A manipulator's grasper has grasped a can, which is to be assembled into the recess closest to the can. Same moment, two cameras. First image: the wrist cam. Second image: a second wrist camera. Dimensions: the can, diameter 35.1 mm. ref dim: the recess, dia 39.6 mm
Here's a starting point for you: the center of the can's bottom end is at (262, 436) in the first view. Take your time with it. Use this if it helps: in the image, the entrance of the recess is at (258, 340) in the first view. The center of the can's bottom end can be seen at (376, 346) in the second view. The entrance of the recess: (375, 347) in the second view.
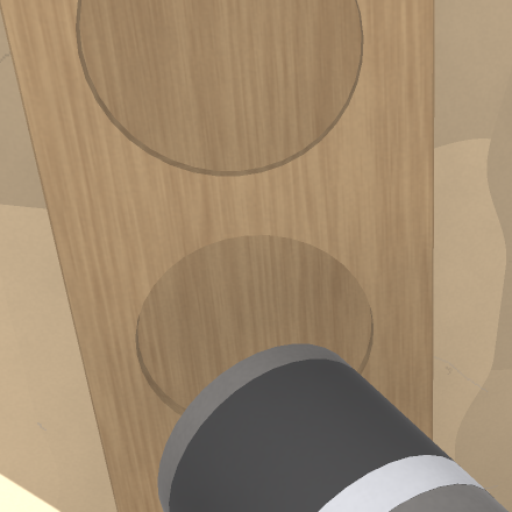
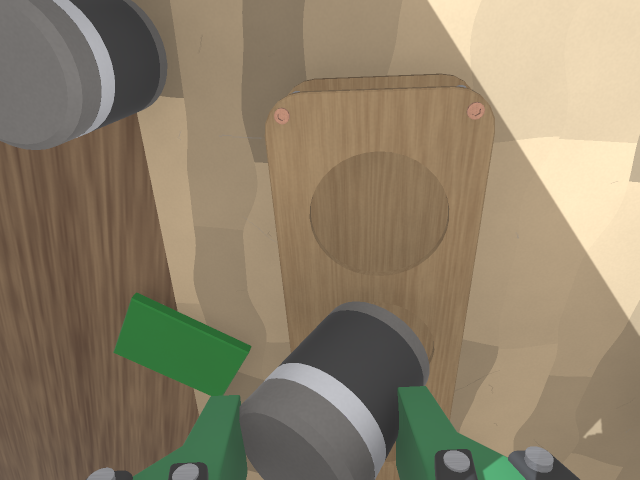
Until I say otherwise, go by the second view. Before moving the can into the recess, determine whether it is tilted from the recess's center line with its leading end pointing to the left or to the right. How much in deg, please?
Right, 26°
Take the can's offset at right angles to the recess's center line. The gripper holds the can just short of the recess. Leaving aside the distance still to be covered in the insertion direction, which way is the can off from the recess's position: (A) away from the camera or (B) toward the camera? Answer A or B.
B
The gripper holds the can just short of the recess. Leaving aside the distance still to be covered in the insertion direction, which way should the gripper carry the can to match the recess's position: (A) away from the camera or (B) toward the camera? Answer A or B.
A
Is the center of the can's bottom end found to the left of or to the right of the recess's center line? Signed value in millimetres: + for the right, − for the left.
0.4
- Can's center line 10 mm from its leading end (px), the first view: (292, 475)
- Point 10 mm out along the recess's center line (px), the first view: (258, 377)
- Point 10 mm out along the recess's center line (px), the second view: (375, 369)
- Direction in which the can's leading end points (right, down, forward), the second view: [0.55, -0.42, 0.72]
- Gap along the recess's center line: 10.9 mm
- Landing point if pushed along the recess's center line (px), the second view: (377, 323)
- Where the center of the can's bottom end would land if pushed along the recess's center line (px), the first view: (261, 393)
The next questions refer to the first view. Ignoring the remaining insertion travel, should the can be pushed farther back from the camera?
No.
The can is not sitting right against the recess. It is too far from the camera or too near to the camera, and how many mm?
Too far from the camera, by 10.8 mm.
